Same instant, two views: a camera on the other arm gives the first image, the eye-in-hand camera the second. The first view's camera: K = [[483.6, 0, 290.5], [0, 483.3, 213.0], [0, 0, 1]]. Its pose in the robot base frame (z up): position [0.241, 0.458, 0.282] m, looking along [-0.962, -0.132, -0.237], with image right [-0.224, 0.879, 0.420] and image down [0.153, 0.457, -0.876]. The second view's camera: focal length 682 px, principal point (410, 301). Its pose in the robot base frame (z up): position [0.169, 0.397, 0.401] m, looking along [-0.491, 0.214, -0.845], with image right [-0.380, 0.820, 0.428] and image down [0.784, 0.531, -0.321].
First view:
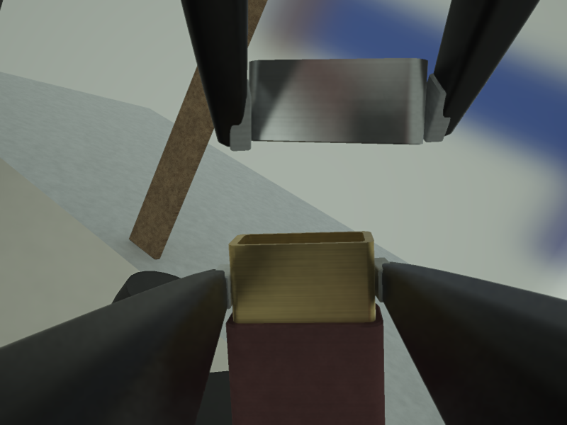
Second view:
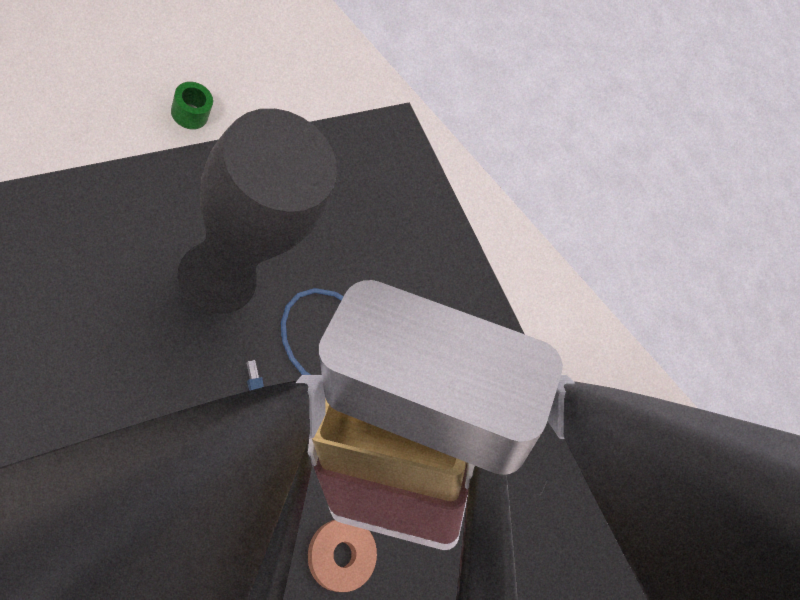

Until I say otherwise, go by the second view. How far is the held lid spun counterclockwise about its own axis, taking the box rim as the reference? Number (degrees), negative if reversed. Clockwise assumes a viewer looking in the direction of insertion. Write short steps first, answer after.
Across its leading end, its midline runs from (337, 361) to (532, 435)
Matched to the box rim, that would run from (333, 371) to (534, 424)
So it's rolled about 7° clockwise
Final answer: -7
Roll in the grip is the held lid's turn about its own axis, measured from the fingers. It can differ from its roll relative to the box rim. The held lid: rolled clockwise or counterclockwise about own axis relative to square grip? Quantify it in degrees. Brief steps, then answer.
Across its leading end, its midline runs from (337, 361) to (532, 435)
Square in the fingers, that would run from (328, 394) to (535, 400)
So it's rolled about 21° clockwise
Final answer: Clockwise, 21°
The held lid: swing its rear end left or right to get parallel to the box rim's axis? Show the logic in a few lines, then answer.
Leading end at (432, 397)
10 mm back along its center line: (436, 377)
If it were straight, that would be at (433, 377)
The difference has a component of 3.1 px right
At about 4.96 px/mm, that's 3.1 / 4.96 = 0.6 mm
Its rear end leans asin(0.6 / 10) = 3° that way, so its leading end points left
Final answer: Left
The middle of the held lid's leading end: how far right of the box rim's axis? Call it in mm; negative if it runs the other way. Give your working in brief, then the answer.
Leading end at (432, 397), box rim at (392, 428)
Gap along the axis ≈ 25.8 mm
Pushed straight on, it lands at (430, 440)
Its miss has a component of 38.2 px right
Scale that way ≈ 4.04 px/mm
Offset = 38.2 / 4.04 = 9.5 mm
Final answer: 9.5
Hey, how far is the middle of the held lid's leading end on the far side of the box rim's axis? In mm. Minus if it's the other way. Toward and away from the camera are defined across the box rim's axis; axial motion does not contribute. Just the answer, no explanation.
-3.5
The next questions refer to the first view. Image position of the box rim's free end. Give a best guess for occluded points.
(301, 237)
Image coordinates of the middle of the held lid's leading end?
(335, 142)
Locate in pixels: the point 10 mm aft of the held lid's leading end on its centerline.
(336, 104)
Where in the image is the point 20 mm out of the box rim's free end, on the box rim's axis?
(298, 165)
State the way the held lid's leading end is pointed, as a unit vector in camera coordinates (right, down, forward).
[-0.02, 0.99, 0.15]
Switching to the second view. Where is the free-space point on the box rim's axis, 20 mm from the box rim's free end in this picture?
(389, 394)
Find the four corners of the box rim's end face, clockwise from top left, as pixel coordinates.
(327, 382), (475, 417), (461, 477), (307, 439)
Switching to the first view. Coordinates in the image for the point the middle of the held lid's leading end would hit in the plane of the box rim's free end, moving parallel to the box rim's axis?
(338, 237)
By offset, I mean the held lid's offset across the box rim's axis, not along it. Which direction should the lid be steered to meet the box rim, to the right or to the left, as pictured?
It should be steered to the left.
